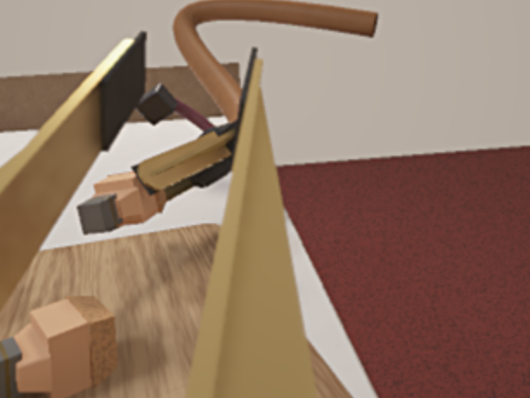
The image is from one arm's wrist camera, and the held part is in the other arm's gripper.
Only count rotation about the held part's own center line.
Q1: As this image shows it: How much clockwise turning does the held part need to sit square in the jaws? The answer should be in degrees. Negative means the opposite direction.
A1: -28

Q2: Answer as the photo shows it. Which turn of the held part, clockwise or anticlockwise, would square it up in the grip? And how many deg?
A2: Anticlockwise, 28 deg

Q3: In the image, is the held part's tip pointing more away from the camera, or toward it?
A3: Toward

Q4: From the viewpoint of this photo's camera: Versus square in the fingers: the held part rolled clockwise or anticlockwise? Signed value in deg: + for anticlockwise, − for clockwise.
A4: -28

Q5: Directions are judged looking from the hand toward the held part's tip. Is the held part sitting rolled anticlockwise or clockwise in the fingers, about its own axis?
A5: Anticlockwise
